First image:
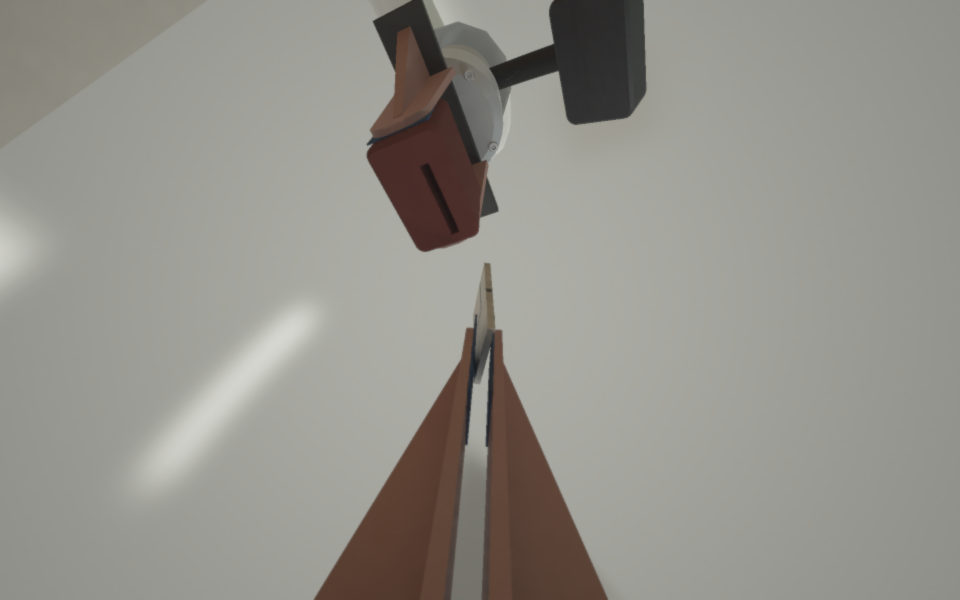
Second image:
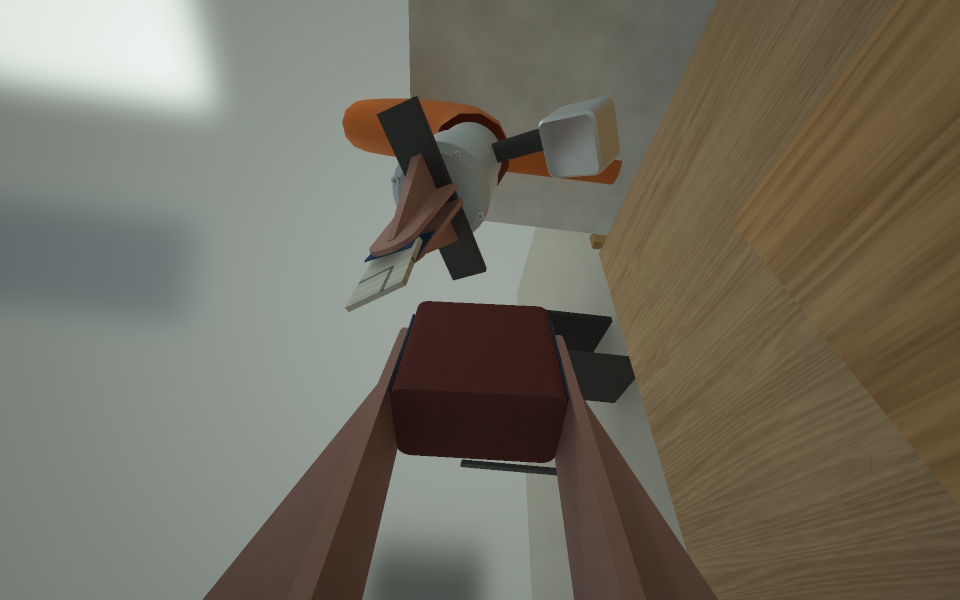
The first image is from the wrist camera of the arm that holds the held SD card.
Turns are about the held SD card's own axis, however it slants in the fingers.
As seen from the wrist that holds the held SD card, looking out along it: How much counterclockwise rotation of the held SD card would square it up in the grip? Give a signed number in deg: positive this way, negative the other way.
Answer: +7

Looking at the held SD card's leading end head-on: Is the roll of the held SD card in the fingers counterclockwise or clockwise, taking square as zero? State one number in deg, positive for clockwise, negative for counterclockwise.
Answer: -7

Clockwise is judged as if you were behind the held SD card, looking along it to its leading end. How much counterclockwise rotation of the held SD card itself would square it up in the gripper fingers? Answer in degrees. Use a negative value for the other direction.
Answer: +7
